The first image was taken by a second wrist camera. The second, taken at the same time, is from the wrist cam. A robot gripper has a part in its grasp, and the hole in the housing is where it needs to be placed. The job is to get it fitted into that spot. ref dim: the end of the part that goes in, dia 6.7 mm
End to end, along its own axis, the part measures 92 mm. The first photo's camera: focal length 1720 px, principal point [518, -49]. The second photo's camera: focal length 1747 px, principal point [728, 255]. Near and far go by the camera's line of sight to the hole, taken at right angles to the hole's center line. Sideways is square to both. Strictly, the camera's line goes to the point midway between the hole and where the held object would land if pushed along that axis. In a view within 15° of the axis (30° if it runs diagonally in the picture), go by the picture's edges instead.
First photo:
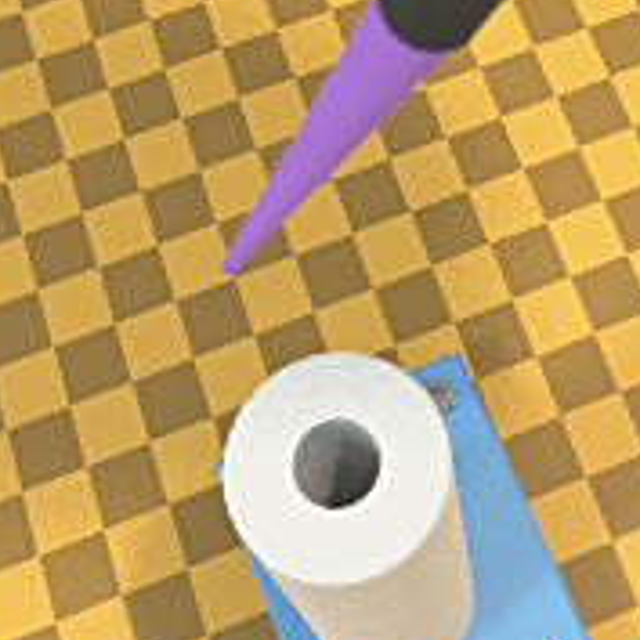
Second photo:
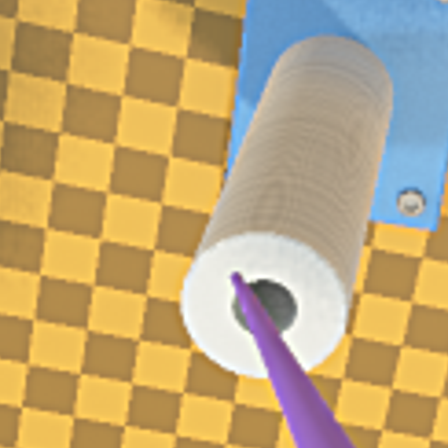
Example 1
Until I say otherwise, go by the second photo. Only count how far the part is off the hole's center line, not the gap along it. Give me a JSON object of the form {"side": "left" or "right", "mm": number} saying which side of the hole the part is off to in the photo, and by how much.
{"side": "left", "mm": 4.6}

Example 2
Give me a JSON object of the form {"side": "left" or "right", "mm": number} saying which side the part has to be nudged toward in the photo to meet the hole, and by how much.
{"side": "right", "mm": 4.6}

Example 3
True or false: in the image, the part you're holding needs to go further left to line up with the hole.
False

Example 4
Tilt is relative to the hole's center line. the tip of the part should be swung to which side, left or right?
right

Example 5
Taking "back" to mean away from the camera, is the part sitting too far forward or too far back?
too far forward
